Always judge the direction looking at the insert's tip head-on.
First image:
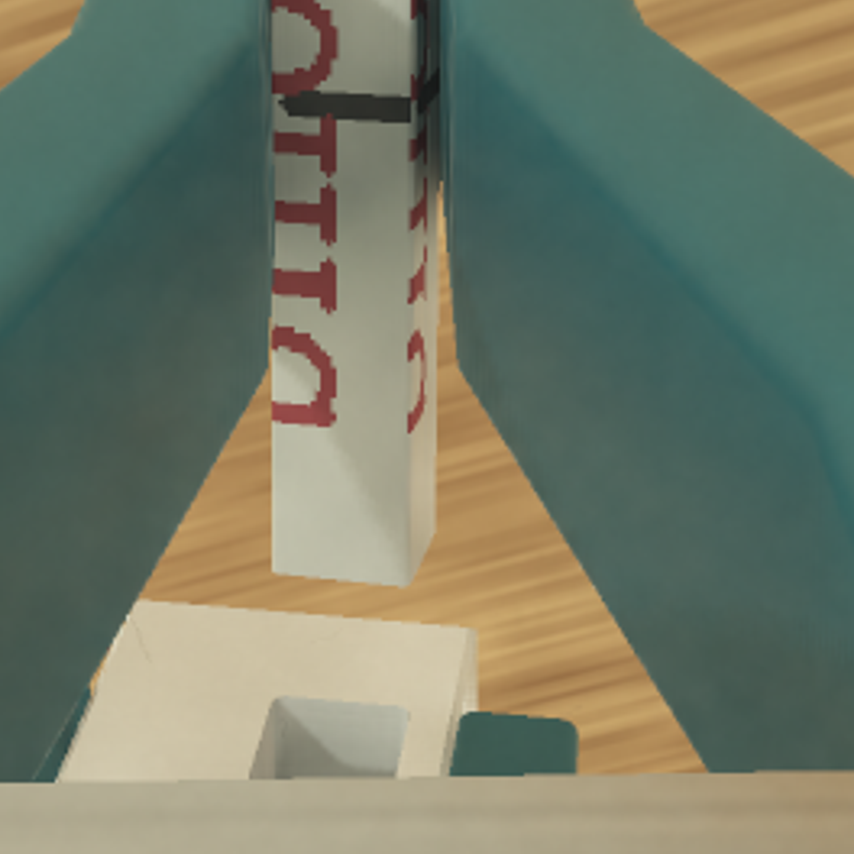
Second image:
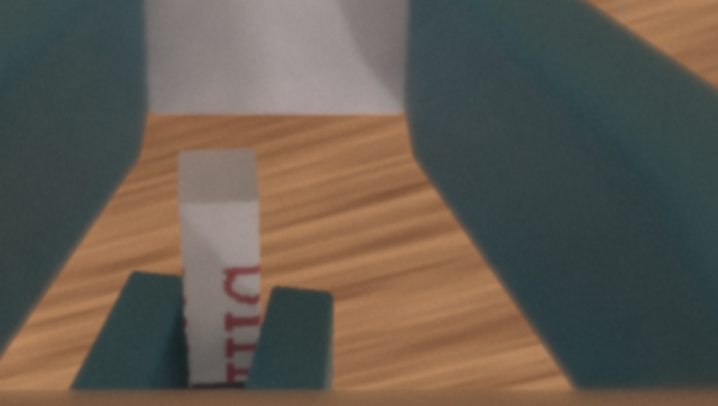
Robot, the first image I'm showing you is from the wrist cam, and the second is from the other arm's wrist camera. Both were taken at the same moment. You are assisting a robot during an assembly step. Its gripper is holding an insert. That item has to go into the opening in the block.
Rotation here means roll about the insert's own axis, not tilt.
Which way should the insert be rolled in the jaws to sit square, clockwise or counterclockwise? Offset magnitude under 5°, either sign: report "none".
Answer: clockwise

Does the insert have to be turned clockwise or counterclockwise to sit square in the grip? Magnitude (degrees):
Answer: clockwise, 13°

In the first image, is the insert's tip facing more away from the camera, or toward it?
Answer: away
